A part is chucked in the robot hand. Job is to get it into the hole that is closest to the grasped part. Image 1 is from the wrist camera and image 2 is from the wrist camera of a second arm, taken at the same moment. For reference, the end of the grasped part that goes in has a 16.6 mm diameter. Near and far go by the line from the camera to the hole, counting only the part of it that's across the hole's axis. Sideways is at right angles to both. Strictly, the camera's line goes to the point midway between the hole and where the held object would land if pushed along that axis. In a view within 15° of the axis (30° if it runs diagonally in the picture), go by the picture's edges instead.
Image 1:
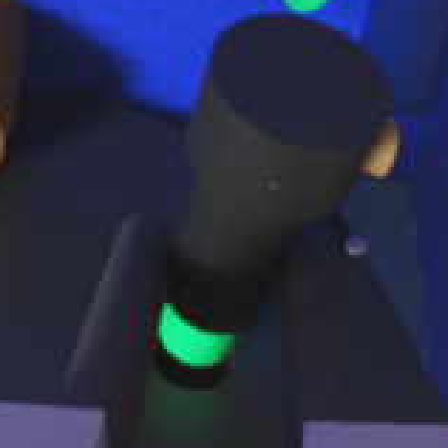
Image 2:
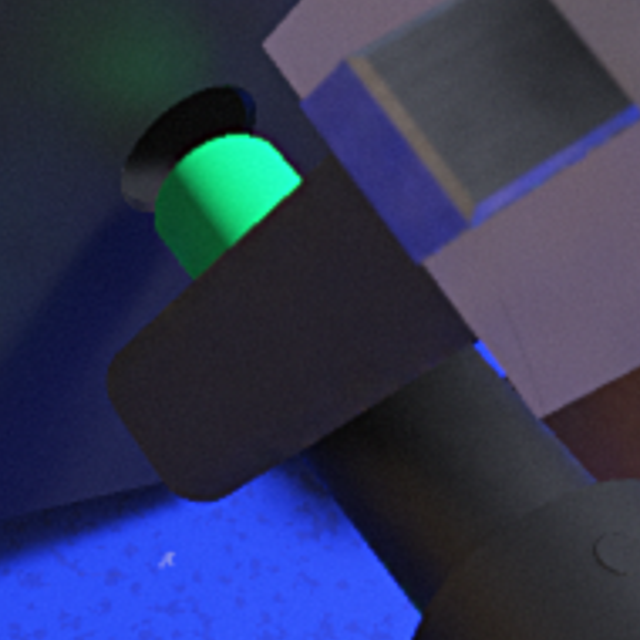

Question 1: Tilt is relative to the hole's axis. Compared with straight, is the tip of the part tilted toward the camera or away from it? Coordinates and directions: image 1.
The tip is tilted 4.9° away from the camera.

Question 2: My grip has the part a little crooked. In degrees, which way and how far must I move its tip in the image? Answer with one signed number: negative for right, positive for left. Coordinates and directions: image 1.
-6.9°

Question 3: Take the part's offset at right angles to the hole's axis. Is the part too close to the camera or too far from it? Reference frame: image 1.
Too far

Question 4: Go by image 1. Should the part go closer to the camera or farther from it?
Closer

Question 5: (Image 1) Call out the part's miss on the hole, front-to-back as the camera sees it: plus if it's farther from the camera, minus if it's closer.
+2.1 mm
